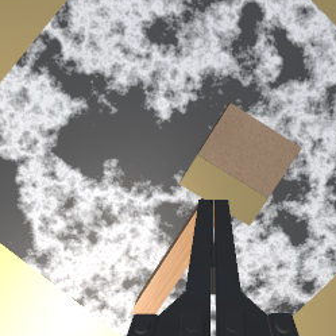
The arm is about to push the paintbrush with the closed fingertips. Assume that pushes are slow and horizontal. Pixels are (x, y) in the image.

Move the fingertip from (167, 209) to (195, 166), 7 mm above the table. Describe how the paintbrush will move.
It slides, and turns clockwise by about 15° (seen from above).
